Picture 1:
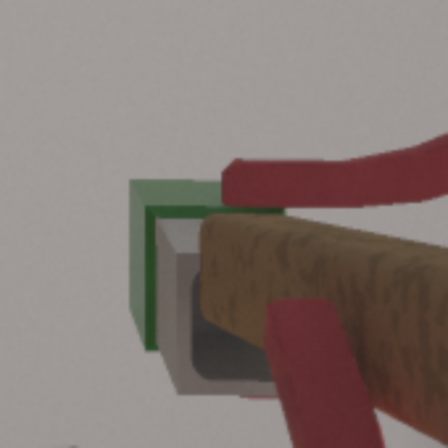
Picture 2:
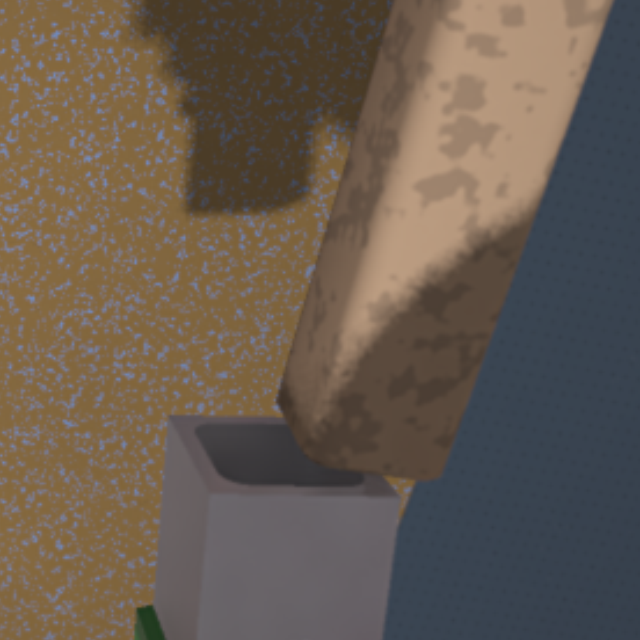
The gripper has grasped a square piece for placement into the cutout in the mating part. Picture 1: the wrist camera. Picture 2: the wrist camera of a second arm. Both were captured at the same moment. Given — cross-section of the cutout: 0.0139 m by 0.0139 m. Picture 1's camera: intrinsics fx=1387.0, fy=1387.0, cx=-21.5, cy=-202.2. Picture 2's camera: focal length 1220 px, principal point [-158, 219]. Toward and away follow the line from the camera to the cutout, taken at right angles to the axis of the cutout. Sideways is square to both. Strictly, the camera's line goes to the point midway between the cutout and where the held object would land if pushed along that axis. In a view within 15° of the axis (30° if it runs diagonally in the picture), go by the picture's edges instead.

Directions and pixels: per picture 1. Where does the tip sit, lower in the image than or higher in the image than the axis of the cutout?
Higher
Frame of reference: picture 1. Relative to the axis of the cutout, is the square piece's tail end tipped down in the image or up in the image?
Up
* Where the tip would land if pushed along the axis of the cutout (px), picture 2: [351, 456]
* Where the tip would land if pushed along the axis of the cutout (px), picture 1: [247, 265]
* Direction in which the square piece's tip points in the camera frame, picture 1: [-0.10, 0.23, 0.97]
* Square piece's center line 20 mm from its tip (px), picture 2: [414, 255]
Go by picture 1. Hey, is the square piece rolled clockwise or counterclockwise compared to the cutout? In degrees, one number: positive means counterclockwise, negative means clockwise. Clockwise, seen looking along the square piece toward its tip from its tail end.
-1
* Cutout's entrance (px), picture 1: [245, 324]
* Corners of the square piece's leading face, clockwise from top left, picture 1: [203, 217], [295, 220], [297, 319], [204, 318]
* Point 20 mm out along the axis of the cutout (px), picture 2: [296, 261]
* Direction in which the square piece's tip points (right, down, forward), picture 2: [-0.13, 0.92, 0.37]
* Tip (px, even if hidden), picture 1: [250, 268]
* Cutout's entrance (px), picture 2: [276, 453]
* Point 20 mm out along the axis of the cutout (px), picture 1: [277, 372]
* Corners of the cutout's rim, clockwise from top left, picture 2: [189, 422], [322, 424], [373, 487], [224, 485]
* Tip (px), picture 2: [353, 440]
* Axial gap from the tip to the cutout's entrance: 1.7 mm
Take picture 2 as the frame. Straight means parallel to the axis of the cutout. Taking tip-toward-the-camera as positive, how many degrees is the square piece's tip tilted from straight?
-3 degrees
